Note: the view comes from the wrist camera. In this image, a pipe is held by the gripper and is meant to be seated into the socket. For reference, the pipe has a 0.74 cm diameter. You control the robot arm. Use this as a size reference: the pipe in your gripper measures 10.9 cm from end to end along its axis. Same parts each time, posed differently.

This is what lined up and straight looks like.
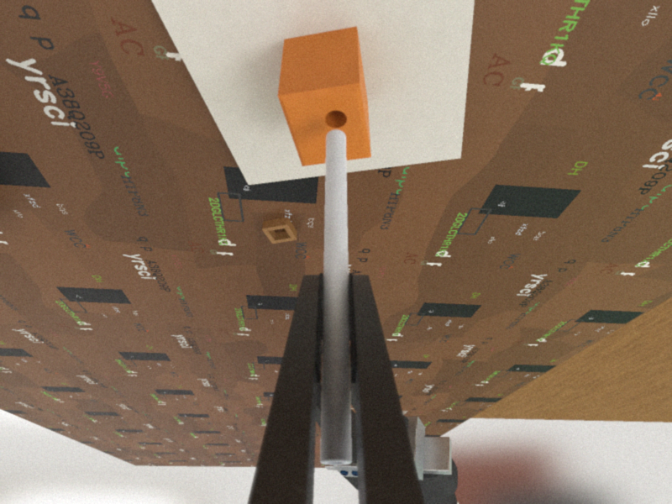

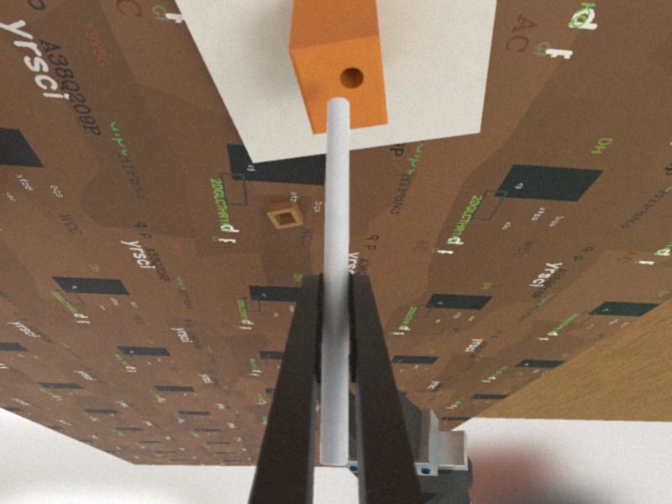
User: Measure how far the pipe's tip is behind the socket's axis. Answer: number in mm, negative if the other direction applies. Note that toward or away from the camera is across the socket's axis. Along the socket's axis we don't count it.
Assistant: 0

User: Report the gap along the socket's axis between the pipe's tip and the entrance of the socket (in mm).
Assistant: 13 mm

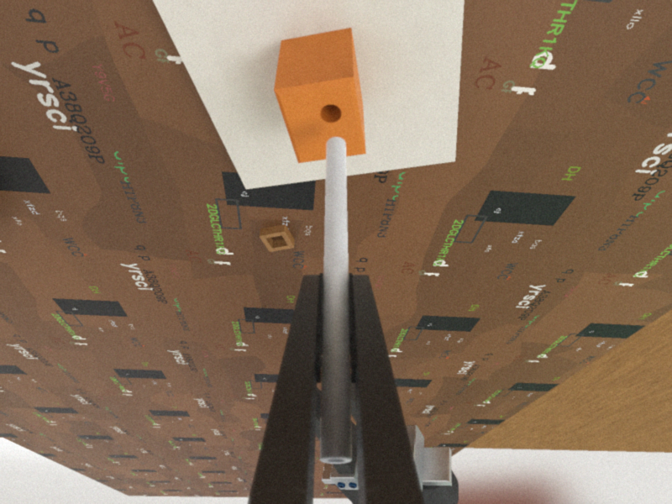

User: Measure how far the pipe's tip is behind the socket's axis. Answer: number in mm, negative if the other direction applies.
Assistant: 3

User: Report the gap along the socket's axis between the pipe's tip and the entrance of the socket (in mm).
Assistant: 15 mm
